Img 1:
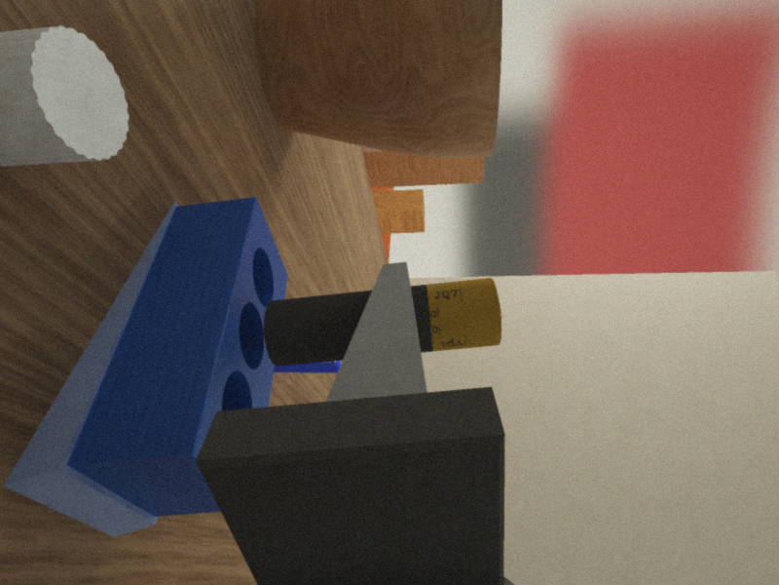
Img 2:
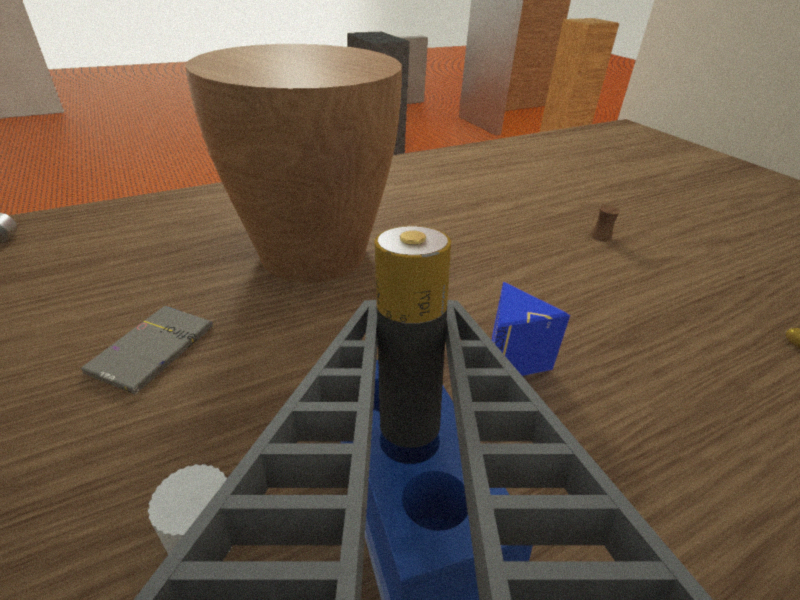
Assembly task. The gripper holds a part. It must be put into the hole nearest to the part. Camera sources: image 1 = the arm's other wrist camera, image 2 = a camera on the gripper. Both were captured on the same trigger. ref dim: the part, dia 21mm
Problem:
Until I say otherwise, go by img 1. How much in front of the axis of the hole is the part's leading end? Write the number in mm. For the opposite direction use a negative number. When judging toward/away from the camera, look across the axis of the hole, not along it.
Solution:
-0.2
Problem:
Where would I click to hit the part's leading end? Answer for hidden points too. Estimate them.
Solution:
[274, 333]
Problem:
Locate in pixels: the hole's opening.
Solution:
[252, 335]
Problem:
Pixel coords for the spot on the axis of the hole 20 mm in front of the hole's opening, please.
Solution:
[314, 329]
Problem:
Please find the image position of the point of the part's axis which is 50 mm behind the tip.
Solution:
[430, 317]
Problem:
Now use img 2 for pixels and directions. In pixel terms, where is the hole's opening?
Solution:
[409, 439]
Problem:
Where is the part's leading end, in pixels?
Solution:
[410, 425]
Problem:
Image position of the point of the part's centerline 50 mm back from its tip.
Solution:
[411, 302]
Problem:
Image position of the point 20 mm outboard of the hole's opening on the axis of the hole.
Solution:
[410, 397]
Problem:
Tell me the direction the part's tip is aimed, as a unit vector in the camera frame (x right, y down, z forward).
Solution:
[0.00, 0.86, 0.51]
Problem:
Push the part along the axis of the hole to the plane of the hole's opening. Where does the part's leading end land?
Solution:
[409, 439]
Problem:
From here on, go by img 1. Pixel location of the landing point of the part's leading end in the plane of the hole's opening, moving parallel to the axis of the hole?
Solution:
[252, 335]
